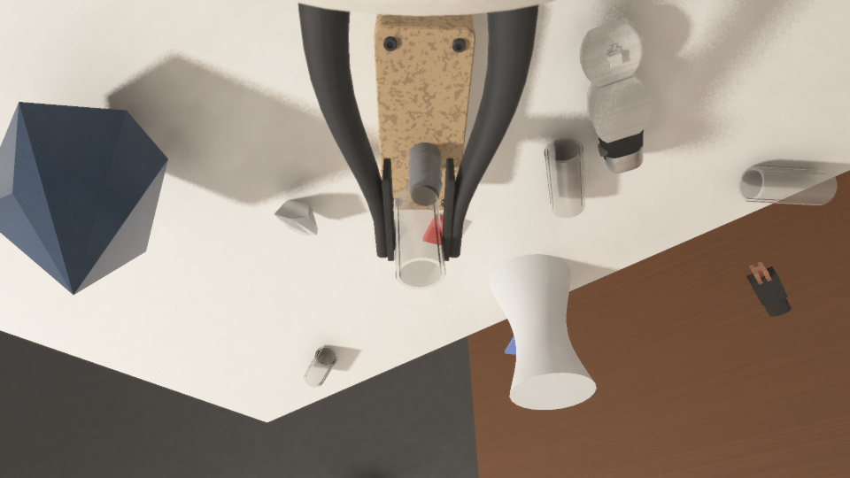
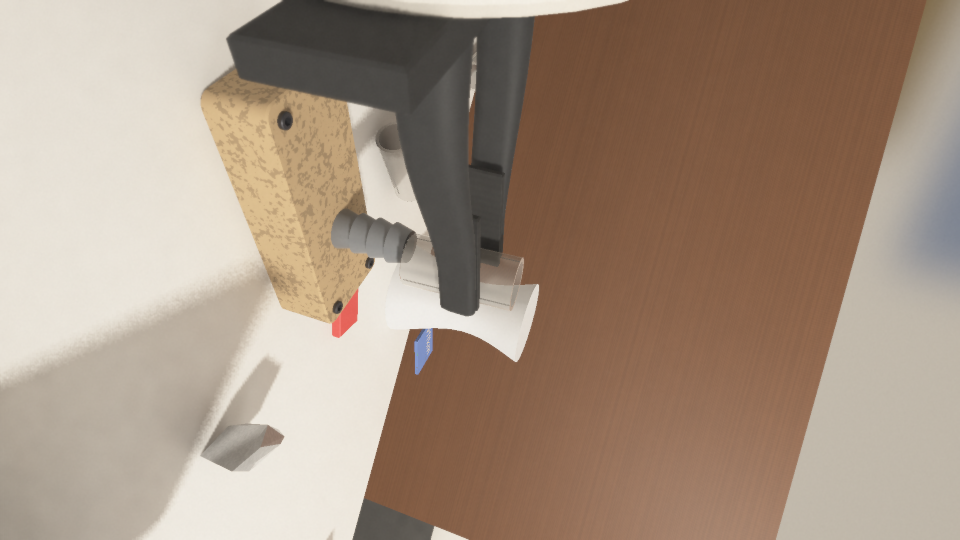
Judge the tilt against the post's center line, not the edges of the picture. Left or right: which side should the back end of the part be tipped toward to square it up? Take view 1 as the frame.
Left

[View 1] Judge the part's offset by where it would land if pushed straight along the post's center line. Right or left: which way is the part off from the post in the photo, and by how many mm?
Left, 3.5 mm

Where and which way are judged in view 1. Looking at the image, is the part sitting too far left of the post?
Yes

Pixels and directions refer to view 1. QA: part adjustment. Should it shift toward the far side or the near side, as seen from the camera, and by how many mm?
Near side, 1.5 mm

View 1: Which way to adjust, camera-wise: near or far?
Near.
